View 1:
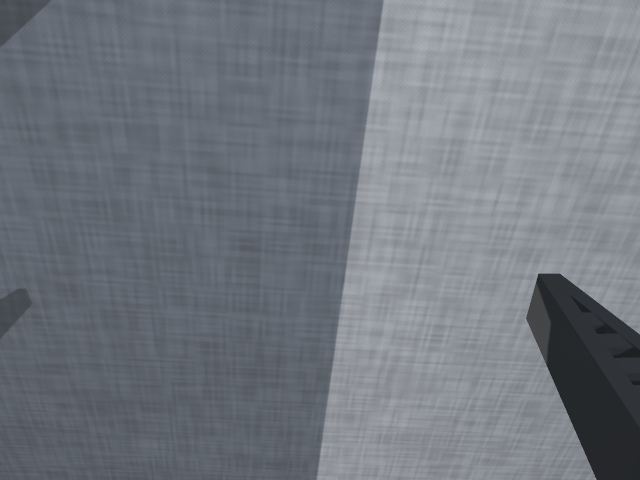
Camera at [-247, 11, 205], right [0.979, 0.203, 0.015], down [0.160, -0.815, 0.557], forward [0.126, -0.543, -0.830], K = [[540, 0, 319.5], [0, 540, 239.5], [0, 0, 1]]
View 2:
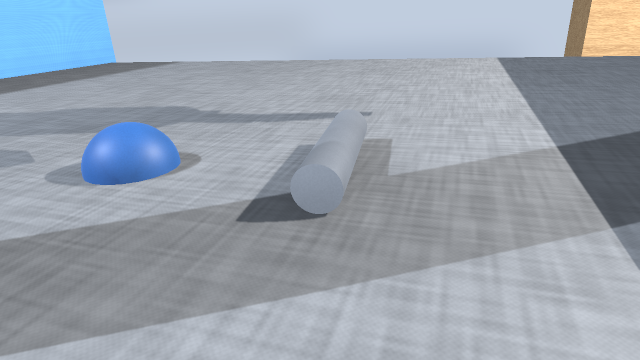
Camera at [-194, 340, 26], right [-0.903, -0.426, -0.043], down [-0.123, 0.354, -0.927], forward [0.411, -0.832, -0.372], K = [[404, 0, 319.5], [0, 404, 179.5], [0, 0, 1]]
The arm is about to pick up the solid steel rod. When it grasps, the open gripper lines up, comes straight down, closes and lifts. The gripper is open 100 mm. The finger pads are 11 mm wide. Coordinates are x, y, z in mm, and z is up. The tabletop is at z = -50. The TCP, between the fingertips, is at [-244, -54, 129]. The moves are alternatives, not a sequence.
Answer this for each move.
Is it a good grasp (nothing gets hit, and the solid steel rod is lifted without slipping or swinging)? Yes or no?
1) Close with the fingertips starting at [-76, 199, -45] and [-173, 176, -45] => Yes
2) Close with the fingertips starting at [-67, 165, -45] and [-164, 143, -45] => Yes
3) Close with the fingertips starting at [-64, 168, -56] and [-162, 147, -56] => No
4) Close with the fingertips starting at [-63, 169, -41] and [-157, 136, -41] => Yes
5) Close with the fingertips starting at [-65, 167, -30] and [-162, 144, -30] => No
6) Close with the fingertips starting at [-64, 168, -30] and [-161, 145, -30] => No
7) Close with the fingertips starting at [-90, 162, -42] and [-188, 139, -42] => Yes
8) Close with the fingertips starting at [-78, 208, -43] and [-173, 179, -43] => Yes
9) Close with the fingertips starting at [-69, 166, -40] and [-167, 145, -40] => Yes
